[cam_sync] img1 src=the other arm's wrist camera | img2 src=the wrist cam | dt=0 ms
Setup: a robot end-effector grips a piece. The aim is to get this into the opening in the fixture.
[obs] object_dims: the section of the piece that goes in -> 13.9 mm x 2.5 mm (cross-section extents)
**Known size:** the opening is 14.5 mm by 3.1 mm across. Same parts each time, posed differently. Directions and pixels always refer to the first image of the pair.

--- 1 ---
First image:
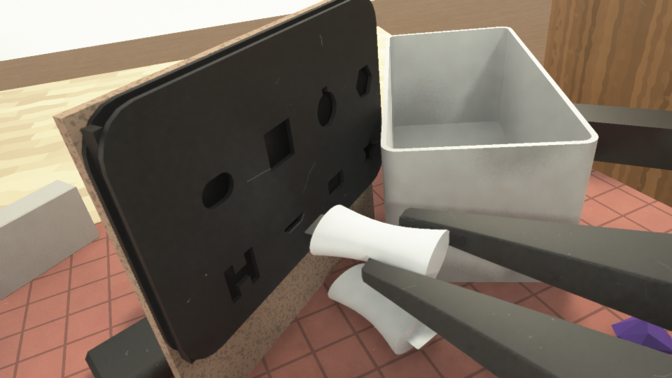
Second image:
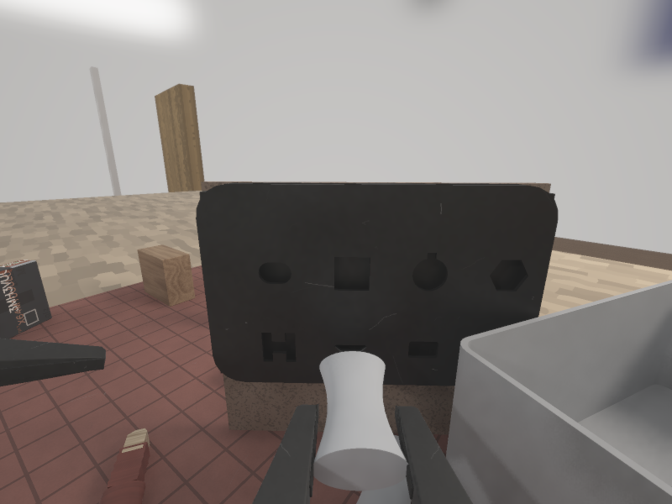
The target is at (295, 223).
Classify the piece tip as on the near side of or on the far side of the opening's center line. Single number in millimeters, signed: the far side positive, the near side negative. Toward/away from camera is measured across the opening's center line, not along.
-1.2

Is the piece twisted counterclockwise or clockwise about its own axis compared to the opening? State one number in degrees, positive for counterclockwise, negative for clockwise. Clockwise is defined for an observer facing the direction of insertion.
0

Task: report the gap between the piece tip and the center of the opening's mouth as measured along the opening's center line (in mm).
9.5

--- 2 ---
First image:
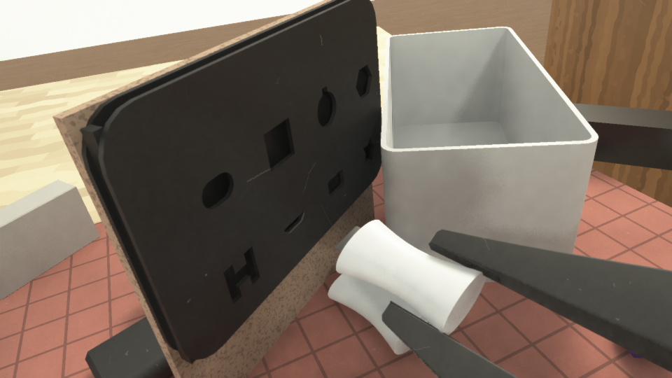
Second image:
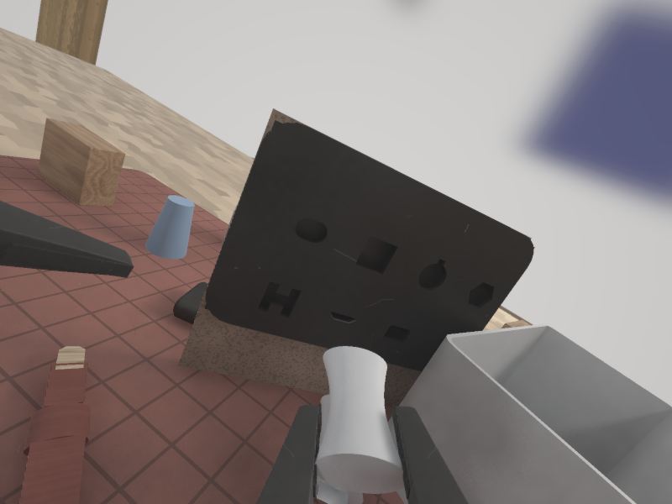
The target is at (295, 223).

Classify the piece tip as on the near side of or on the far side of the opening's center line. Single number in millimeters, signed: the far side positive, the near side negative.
0.0

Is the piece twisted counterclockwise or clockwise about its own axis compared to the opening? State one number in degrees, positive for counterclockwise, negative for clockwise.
+10

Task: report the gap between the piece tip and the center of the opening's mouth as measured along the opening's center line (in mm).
25.2

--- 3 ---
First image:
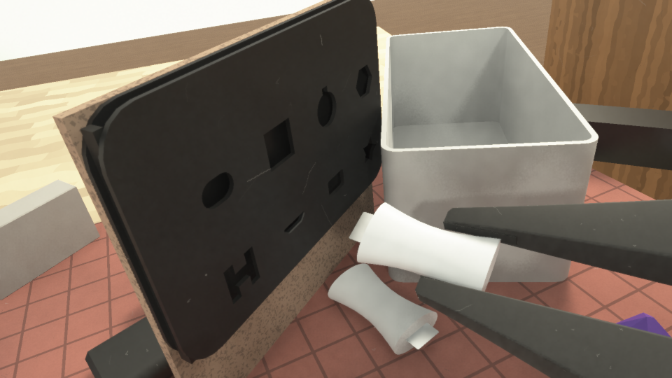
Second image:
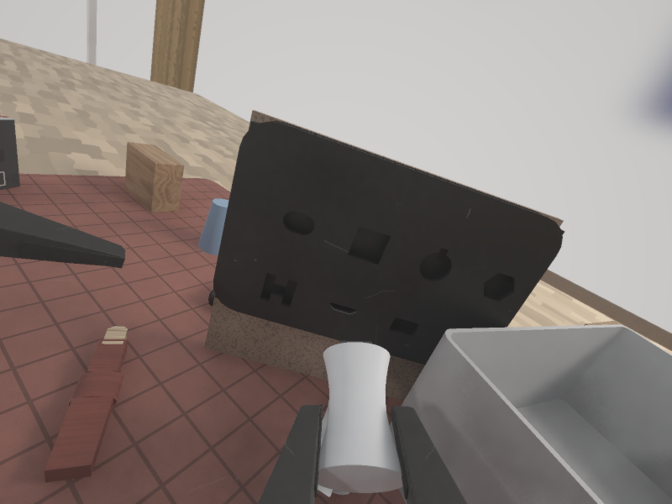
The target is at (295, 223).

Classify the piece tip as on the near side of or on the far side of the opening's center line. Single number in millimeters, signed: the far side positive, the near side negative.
+1.9

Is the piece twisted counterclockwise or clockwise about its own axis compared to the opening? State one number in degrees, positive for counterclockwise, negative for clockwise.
+18

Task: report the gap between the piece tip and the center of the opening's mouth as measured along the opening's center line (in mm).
27.4

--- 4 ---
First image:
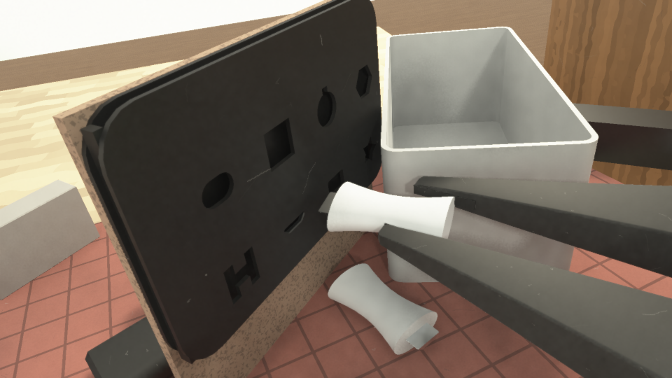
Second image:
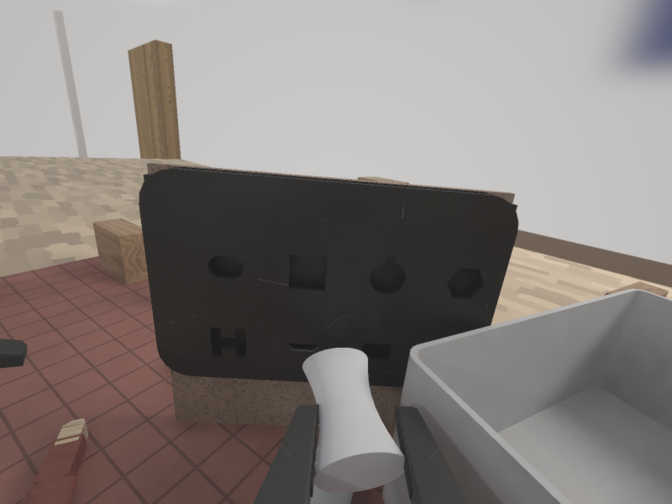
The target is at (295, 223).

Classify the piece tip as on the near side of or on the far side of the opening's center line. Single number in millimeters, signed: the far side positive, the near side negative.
+7.7

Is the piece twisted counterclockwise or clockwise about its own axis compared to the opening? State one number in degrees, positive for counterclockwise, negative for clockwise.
+5

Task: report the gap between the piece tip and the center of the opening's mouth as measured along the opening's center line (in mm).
6.9
